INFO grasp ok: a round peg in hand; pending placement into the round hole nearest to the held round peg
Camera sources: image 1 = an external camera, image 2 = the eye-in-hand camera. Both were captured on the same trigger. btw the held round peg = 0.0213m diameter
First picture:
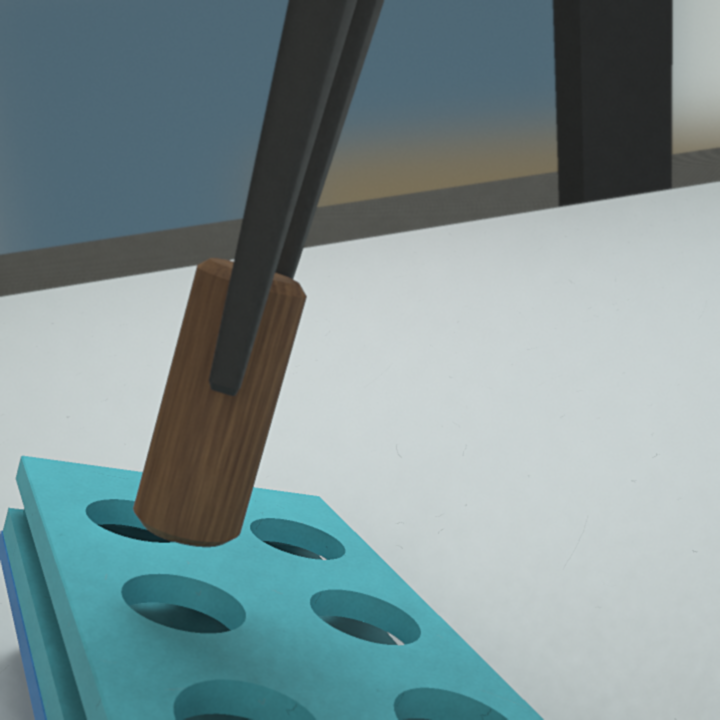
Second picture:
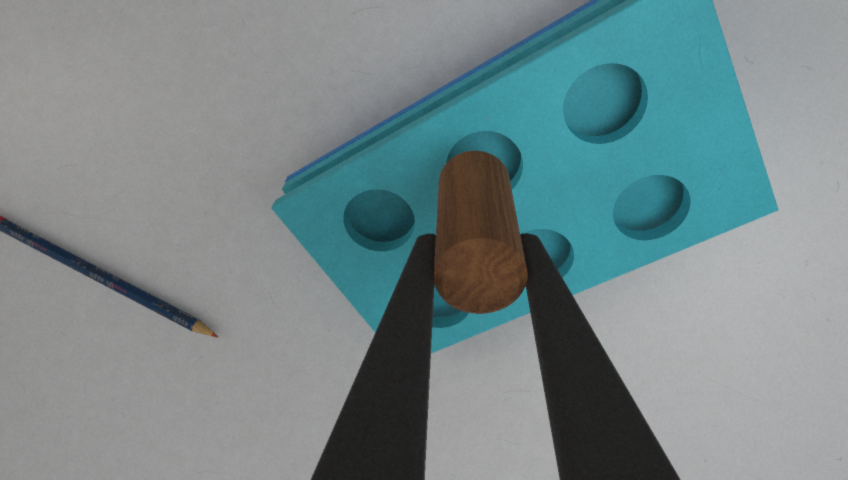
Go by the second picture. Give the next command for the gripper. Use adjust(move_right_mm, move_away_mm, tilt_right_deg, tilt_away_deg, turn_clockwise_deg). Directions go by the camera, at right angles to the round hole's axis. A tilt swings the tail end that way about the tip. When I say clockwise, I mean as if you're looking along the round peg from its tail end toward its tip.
adjust(3.6, 3.5, 0, 0, 0)
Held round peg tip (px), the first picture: [185, 528]
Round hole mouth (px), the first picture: [184, 602]
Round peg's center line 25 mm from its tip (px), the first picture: [218, 407]
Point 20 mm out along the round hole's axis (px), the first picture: [210, 509]
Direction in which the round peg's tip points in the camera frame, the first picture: [-0.28, 0.95, 0.14]
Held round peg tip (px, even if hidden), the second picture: [473, 180]
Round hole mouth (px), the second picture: [484, 167]
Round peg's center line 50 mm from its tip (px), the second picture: [480, 277]
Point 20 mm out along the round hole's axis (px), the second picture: [487, 195]
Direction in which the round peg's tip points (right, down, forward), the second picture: [0.05, -0.53, 0.85]
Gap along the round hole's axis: 16.2 mm
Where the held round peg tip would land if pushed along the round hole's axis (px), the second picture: [472, 158]
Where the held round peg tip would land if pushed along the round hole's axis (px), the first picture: [164, 604]
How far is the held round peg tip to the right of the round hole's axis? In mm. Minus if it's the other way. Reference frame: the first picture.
-3.7
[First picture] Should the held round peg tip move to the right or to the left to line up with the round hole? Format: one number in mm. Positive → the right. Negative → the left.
3.7
